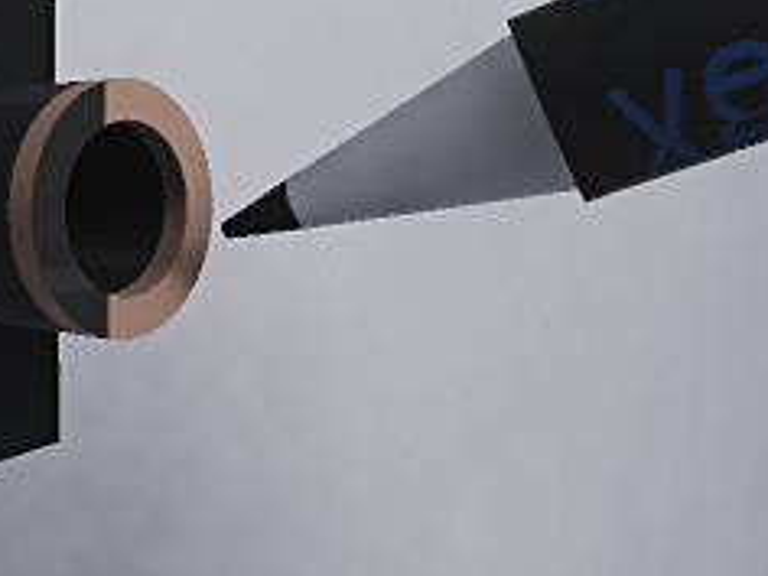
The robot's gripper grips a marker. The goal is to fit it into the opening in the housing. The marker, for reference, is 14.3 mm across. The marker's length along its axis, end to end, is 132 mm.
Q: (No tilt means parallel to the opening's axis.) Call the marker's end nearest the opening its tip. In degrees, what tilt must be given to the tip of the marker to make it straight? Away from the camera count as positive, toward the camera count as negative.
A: +18.2°
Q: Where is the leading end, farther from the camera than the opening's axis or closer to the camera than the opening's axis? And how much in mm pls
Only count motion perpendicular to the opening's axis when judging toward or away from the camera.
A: farther, 5 mm
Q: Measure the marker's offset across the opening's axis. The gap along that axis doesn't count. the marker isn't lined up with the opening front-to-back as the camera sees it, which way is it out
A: back, away from the camera
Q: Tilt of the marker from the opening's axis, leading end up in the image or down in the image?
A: down
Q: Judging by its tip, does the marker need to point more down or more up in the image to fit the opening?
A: up
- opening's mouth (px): (130, 208)
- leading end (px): (224, 230)
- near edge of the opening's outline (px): (65, 204)
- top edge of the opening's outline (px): (133, 119)
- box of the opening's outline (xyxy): [65, 120, 187, 297]
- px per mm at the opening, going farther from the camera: 8.4
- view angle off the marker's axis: 71.2 degrees
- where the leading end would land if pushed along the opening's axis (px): (169, 228)
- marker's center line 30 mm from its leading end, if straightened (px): (607, 249)
